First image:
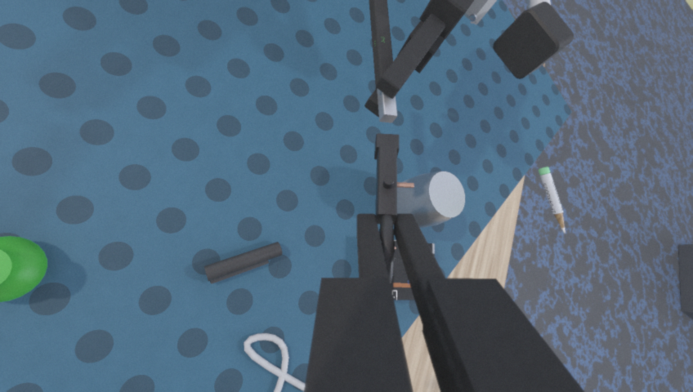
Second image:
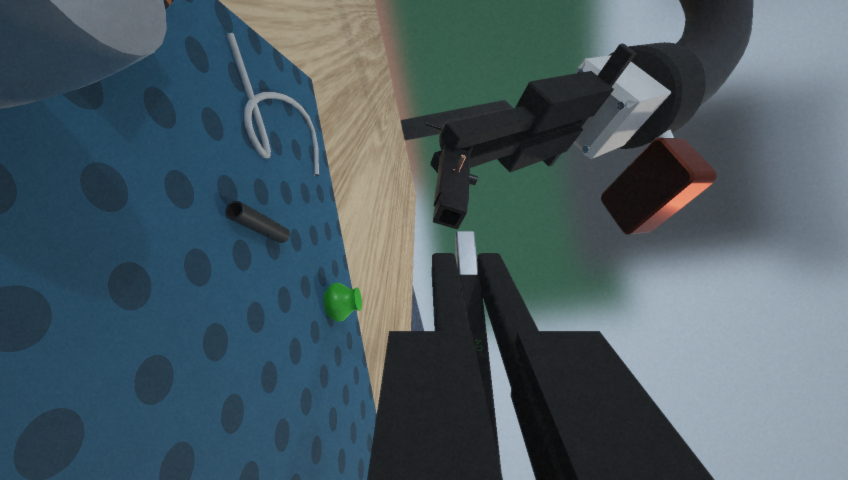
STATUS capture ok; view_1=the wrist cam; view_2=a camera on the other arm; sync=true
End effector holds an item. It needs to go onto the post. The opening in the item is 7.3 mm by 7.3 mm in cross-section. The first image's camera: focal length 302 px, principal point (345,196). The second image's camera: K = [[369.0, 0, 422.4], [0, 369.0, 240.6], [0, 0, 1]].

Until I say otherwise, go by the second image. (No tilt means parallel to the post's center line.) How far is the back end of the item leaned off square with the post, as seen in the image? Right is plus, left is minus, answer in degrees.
6°
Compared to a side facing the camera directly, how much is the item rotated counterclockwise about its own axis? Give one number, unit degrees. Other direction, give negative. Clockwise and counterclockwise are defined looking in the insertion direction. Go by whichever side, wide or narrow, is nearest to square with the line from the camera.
16
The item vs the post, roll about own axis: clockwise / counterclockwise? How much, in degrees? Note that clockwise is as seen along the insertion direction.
Counterclockwise, 16°
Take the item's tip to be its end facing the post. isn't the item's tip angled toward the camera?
yes
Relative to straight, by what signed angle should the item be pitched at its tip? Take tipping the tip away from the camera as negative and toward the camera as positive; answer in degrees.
-9°
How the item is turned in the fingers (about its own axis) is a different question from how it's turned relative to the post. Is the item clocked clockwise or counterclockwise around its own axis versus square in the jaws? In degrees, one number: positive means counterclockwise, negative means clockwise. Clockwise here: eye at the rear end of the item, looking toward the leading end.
0
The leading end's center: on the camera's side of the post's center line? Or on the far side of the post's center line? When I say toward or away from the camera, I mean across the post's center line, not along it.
Camera's side
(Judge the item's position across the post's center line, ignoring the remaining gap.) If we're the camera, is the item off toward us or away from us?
toward us
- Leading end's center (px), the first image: (386,140)
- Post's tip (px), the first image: (388,118)
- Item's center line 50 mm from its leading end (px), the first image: (385,236)
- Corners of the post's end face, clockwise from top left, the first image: (384,114), (397,115), (391,123), (379,121)
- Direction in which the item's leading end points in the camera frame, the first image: [0.06, -0.91, 0.41]
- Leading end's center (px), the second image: (449,217)
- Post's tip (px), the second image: (464,236)
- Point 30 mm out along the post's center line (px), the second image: (459,179)
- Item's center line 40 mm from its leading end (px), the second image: (454,158)
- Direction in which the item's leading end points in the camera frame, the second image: [-0.11, 0.74, -0.67]
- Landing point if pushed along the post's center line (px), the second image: (450,236)
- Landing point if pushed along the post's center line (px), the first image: (385,124)
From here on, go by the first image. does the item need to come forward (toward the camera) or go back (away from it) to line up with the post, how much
forward, 5 mm
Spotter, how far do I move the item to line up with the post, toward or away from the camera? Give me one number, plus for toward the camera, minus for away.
+5 mm
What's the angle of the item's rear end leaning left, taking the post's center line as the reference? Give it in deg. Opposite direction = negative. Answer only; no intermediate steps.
4
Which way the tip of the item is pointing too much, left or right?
It points too much to the right.
